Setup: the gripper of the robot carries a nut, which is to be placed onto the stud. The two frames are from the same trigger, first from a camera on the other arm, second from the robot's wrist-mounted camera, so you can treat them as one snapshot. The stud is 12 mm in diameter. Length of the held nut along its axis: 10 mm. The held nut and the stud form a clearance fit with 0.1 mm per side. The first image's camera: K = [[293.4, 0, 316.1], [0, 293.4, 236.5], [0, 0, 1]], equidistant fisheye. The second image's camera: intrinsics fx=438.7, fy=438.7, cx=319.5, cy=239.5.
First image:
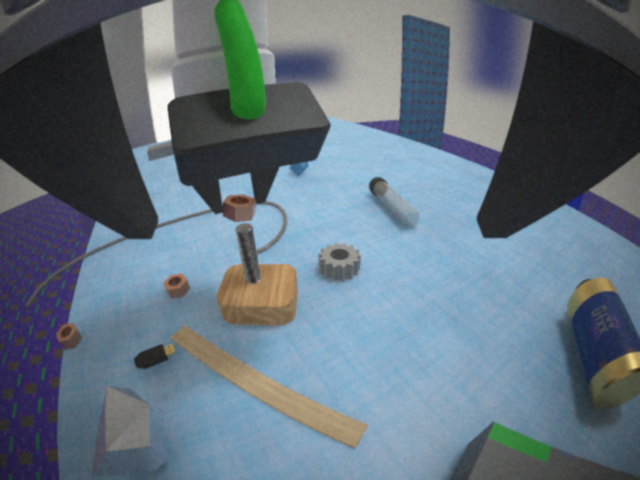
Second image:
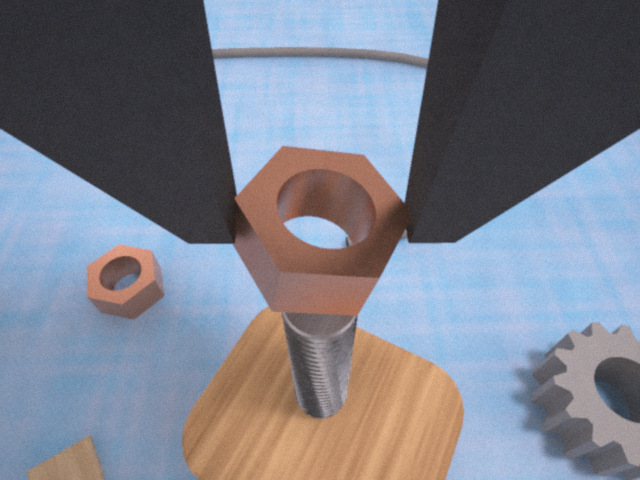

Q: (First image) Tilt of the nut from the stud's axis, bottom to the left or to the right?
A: Left
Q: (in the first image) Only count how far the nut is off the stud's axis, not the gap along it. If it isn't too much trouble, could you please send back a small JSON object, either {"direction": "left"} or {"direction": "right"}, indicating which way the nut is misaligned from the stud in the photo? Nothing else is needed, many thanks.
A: {"direction": "left"}
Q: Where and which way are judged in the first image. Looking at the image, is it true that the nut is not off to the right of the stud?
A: Yes
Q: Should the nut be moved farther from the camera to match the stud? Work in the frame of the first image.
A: No
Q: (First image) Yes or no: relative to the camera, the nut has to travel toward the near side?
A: Yes
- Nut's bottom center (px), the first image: [239, 214]
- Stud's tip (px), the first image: [243, 227]
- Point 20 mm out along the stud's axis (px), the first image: [239, 199]
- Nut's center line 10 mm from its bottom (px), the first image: [239, 200]
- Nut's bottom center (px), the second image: [313, 251]
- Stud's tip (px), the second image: [320, 301]
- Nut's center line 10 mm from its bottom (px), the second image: [326, 207]
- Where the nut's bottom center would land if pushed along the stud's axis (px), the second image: [313, 278]
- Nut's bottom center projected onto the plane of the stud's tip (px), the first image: [240, 224]
